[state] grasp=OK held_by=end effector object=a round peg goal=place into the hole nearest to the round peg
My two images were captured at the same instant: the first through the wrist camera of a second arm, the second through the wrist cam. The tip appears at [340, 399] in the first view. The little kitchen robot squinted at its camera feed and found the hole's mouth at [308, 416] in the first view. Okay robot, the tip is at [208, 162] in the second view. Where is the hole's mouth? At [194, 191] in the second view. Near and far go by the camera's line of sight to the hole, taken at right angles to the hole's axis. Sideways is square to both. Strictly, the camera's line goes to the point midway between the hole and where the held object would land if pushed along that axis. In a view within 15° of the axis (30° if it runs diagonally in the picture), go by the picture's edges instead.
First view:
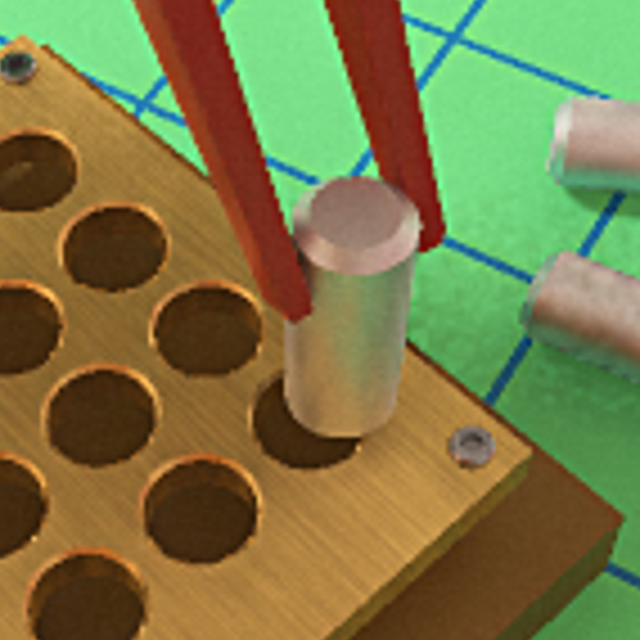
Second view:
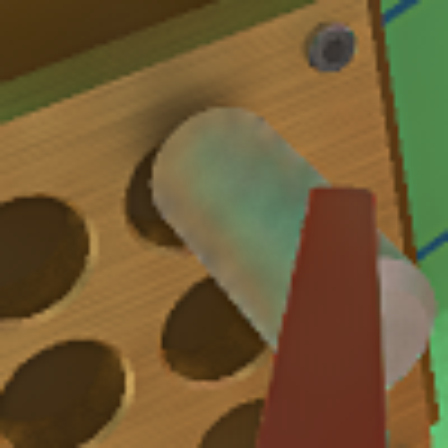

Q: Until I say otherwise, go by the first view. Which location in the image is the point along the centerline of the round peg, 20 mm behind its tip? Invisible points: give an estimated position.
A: [348, 308]

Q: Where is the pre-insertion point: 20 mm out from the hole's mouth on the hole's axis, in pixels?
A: [309, 333]

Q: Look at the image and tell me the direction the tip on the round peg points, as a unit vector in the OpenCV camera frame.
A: [0.06, 0.56, 0.83]

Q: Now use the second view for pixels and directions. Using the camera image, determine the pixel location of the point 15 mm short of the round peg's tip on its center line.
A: [267, 225]

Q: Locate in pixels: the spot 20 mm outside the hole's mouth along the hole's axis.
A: [276, 286]

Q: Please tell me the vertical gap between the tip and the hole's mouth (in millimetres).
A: 1.7 mm

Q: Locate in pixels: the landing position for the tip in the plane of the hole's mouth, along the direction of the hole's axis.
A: [202, 155]

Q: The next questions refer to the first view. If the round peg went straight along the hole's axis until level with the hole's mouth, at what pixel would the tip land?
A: [340, 405]

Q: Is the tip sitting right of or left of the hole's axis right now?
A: right

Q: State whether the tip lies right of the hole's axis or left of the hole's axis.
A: right

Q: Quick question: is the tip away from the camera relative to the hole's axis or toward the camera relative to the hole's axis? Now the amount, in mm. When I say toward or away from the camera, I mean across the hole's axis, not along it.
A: away, 1.7 mm

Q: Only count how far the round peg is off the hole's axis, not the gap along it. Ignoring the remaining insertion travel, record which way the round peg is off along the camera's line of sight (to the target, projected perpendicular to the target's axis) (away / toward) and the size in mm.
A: Away, 1.7 mm

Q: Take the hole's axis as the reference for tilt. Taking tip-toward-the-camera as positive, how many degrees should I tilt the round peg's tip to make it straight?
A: -3 degrees

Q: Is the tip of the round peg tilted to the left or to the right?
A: The tip is tilted to the left.

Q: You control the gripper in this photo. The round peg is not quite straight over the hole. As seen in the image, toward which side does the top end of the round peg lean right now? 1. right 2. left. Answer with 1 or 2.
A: 1
